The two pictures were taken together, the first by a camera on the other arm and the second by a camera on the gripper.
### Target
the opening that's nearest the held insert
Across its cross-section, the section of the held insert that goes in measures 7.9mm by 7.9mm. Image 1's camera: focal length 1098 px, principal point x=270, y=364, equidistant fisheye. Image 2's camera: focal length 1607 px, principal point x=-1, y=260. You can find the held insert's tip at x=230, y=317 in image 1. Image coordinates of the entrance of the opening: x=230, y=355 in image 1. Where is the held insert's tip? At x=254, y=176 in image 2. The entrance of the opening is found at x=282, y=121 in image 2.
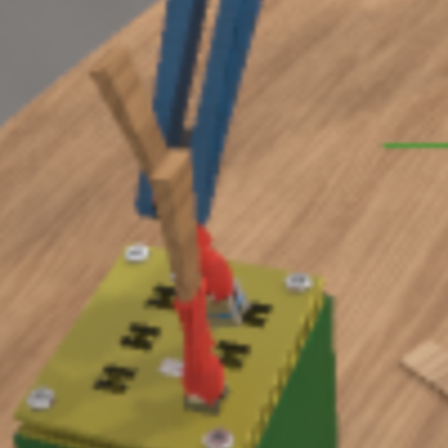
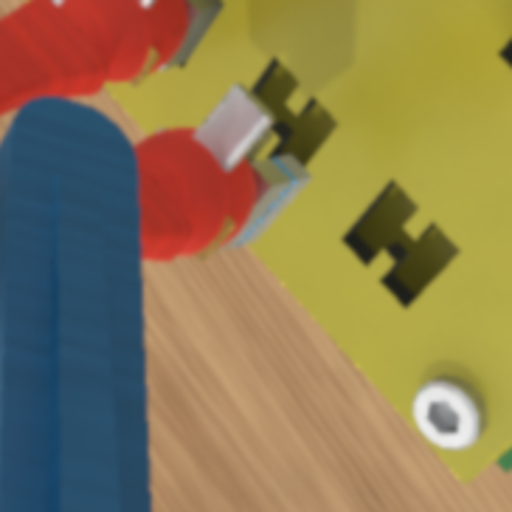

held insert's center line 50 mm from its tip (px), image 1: x=149, y=146
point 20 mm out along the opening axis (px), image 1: x=222, y=294
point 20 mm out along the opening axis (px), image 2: x=143, y=186
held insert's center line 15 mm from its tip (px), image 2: x=171, y=194
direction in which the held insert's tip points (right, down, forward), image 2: [0.57, -0.13, 0.81]
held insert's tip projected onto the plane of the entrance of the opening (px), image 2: x=314, y=147
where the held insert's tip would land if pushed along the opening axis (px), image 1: x=233, y=344
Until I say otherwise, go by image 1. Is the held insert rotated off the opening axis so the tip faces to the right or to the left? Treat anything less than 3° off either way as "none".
right
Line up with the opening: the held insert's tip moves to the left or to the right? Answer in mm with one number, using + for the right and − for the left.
-1
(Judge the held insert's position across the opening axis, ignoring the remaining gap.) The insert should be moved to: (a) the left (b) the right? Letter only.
a
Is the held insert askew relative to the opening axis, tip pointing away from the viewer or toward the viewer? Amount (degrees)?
toward, 7°
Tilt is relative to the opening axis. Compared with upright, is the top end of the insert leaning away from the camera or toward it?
away
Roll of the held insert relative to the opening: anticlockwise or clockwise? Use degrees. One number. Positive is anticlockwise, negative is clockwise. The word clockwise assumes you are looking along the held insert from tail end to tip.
+1
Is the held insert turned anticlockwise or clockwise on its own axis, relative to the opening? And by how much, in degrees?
anticlockwise, 1°
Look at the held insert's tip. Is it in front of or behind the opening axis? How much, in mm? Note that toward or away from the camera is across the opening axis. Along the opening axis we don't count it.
behind, 4 mm
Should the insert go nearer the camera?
Yes
